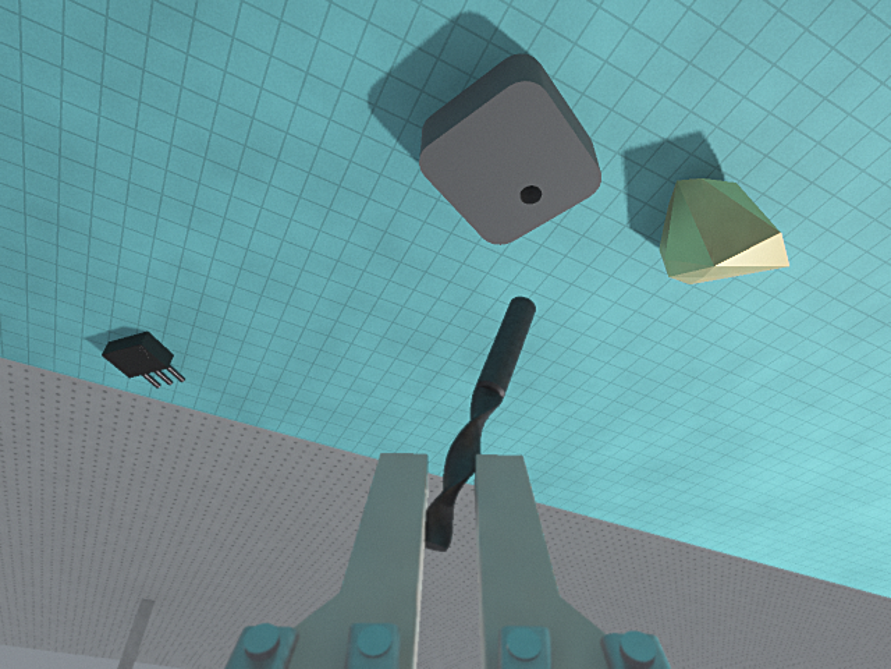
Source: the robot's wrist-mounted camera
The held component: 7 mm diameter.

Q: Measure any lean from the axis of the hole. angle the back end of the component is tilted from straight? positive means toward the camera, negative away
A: +4.7°

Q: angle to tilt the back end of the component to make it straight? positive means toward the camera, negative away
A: -4.7°

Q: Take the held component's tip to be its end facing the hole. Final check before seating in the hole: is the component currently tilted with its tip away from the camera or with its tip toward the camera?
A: It is tilted with its tip 4.7° away from the camera.

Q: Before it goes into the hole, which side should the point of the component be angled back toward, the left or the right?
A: It should be angled back toward the left.

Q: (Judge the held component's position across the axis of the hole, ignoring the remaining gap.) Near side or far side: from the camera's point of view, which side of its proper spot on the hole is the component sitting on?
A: Near side

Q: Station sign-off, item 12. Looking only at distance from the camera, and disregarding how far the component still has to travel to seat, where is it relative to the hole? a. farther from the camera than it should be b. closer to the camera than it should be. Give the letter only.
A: b

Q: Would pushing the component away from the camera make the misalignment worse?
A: No

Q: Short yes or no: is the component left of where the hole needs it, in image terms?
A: Yes

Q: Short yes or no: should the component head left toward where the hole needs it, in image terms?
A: No
